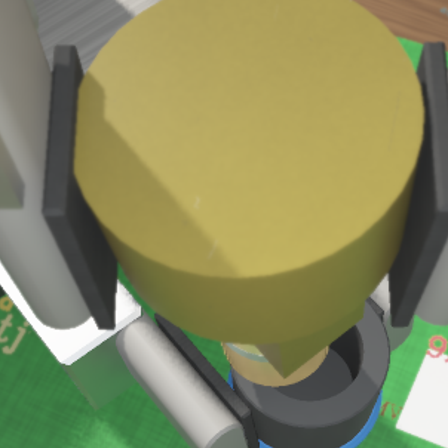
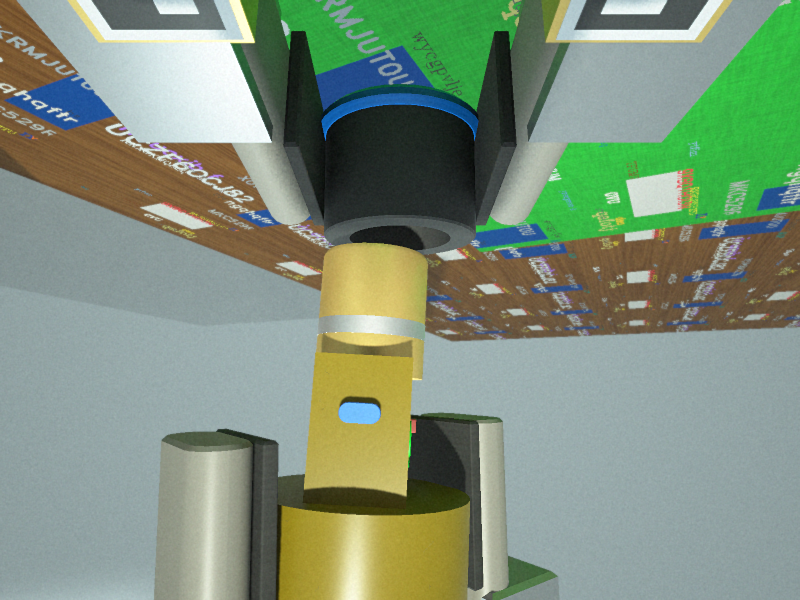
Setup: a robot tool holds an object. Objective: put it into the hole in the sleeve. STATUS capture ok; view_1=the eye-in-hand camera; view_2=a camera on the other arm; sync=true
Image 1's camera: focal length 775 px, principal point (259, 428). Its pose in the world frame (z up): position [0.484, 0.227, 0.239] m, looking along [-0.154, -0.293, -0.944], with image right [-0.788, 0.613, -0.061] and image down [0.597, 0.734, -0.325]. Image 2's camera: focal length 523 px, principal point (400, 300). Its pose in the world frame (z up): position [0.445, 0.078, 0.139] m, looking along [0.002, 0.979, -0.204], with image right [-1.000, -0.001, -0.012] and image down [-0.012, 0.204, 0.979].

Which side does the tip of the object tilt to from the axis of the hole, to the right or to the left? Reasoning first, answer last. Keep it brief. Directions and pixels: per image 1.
Tip at (276, 337)
50 mm back along its center line: (252, 175)
If it were straight, that would be at (280, 174)
The difference has a component of 28.1 px to the left
At about 8.23 px/mm, that's 28.1 / 8.23 = 3.4 mm
Its tail end leans asin(3.4 / 50) = 4° that way, so its tip points to the right
Answer: Right
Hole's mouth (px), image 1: (309, 350)
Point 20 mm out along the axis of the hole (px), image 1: (315, 303)
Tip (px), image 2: (376, 257)
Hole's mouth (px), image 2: (400, 239)
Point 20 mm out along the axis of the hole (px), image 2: (400, 338)
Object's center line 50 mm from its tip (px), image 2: (358, 532)
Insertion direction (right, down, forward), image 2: [0.00, -0.99, 0.14]
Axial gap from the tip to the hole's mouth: 4.6 mm
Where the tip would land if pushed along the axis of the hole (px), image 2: (376, 233)
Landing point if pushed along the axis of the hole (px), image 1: (276, 346)

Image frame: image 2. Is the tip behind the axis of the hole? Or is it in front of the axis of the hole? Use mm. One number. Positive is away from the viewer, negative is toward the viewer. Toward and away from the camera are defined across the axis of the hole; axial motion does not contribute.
-4.3

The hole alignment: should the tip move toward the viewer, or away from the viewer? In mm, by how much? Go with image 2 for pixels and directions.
Away, 4.3 mm
